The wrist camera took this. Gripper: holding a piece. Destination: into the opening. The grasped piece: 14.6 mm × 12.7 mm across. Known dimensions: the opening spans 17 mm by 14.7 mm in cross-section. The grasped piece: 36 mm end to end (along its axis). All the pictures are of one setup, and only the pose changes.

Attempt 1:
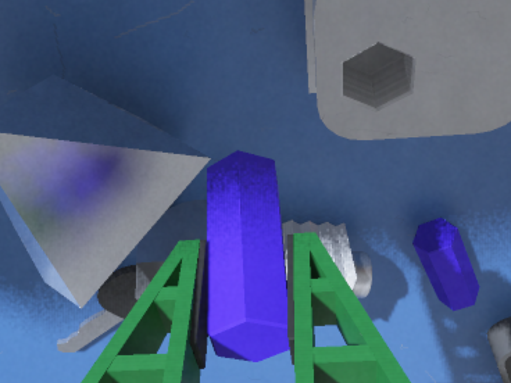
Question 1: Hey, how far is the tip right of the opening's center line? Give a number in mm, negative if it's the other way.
-28

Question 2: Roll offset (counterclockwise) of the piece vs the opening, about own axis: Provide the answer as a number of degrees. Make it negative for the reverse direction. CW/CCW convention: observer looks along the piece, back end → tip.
1

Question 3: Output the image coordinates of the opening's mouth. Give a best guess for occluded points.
(377, 78)

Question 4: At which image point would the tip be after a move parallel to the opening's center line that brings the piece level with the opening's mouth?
(248, 82)

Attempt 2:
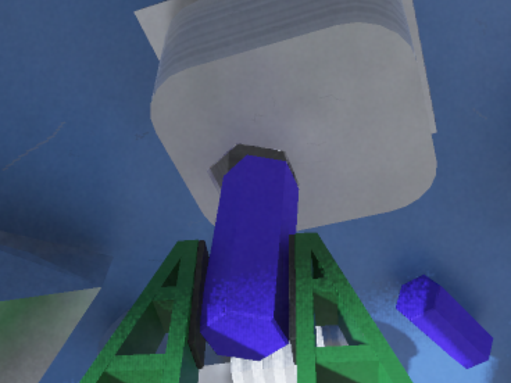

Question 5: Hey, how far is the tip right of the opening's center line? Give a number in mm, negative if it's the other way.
2

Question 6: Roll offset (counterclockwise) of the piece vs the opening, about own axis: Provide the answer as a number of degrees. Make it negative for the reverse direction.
3

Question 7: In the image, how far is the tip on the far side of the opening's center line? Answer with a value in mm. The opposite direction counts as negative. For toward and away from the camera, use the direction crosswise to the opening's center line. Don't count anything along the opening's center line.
-1

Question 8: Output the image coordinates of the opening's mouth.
(253, 177)

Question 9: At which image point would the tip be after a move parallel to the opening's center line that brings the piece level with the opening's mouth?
(261, 175)

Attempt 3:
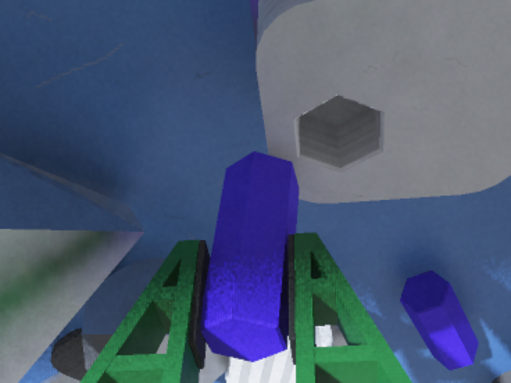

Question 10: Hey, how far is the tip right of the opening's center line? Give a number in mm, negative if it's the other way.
-14

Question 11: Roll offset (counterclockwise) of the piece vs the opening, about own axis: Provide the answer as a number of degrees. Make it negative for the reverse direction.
6

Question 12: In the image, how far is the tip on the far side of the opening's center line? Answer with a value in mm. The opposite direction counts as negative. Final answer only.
8

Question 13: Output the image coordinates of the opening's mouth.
(339, 135)

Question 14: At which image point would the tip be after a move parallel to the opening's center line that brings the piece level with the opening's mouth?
(263, 172)

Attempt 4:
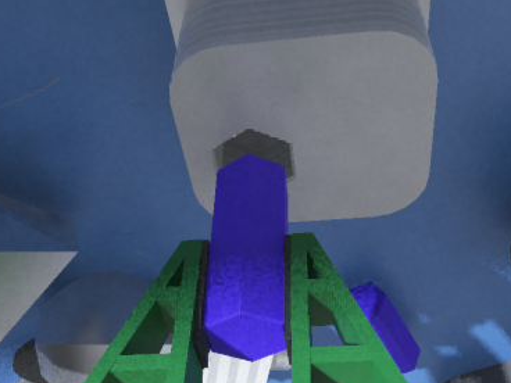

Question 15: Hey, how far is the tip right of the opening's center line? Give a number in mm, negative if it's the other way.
0

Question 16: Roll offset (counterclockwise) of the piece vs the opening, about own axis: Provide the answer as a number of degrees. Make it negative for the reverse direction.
0

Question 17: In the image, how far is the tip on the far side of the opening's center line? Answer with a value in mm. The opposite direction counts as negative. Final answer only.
0

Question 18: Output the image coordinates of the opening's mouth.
(253, 164)

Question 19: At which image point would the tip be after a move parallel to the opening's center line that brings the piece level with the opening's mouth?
(253, 164)

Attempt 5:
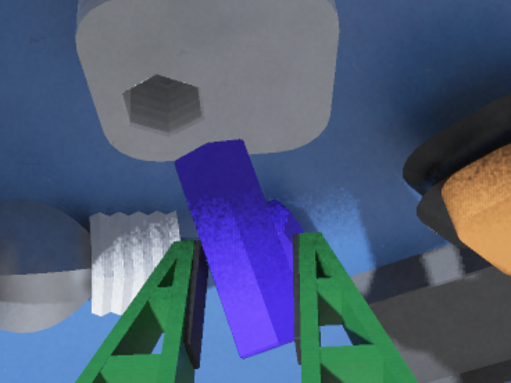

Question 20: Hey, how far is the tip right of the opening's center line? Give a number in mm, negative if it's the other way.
8

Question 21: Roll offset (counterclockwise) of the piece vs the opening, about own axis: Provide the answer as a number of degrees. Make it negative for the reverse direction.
1

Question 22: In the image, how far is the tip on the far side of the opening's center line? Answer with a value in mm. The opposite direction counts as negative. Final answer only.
-6

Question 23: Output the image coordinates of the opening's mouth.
(163, 107)

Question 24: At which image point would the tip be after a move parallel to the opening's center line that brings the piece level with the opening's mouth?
(204, 84)

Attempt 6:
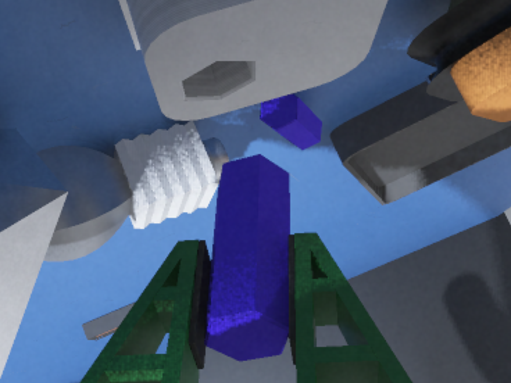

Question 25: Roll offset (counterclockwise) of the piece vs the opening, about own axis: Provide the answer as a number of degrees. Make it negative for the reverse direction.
-14

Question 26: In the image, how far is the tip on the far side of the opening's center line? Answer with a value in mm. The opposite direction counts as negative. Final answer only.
-5

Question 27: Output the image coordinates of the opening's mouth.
(218, 81)

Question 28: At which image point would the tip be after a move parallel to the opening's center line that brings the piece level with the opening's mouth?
(217, 70)

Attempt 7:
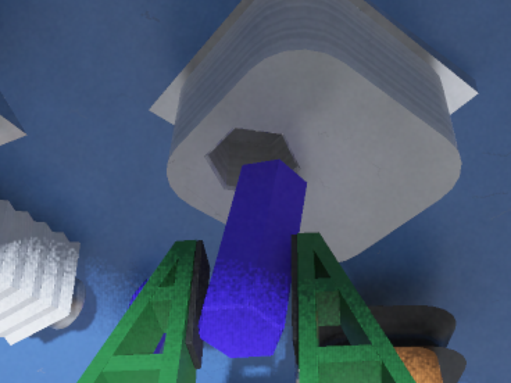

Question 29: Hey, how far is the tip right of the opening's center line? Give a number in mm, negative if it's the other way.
4

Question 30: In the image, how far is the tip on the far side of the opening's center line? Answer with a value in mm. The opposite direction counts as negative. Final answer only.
5

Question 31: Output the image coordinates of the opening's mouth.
(252, 162)

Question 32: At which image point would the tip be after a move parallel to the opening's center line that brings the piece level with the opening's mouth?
(270, 182)

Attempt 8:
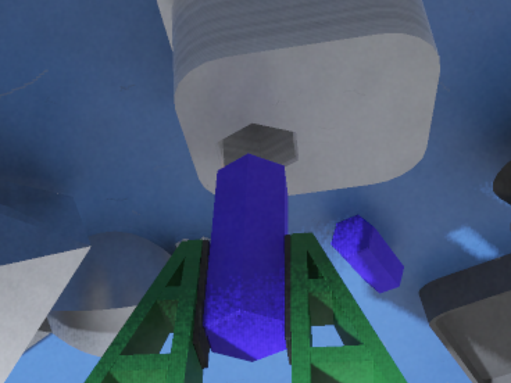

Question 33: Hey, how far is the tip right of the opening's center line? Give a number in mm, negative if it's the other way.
-1

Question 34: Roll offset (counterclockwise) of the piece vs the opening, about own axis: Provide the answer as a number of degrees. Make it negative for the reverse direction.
0

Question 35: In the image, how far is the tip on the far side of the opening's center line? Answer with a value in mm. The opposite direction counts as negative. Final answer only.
-1

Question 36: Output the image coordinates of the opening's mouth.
(257, 152)

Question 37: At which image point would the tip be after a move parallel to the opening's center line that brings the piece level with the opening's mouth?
(249, 148)
